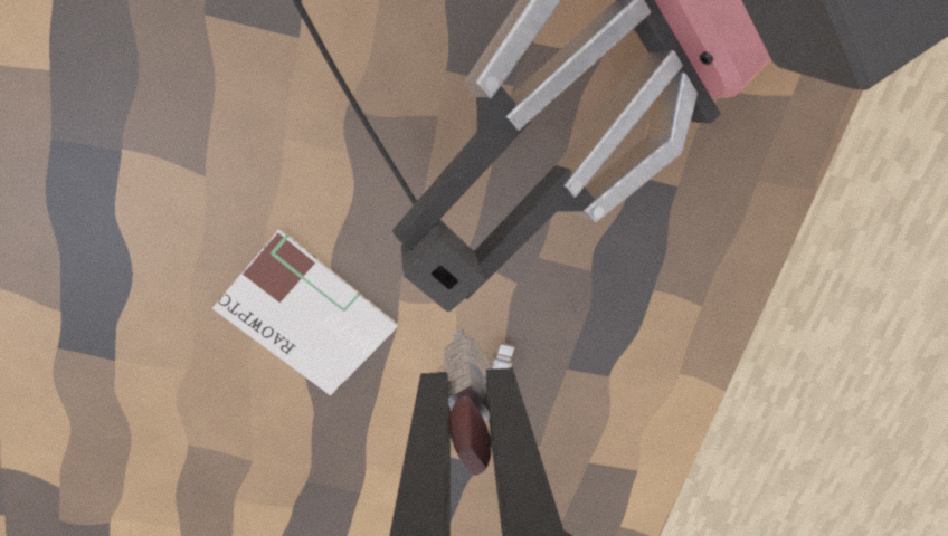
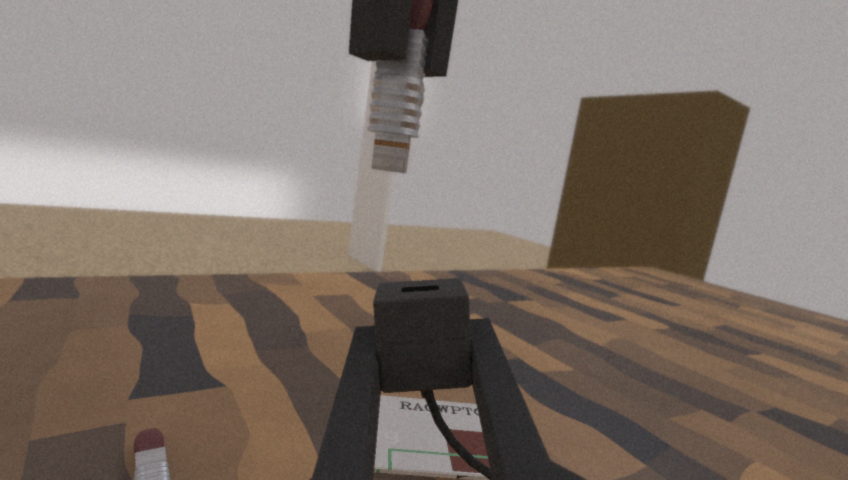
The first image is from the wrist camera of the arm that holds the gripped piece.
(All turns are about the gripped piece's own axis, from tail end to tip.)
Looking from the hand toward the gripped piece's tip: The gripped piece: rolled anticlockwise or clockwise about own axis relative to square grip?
anticlockwise
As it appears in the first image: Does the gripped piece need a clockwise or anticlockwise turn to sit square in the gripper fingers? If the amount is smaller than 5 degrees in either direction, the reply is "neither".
clockwise
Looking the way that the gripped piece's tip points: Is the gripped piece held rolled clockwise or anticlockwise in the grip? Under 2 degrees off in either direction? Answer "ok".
anticlockwise
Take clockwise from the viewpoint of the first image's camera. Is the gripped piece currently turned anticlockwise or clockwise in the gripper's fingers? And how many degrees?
anticlockwise, 29 degrees
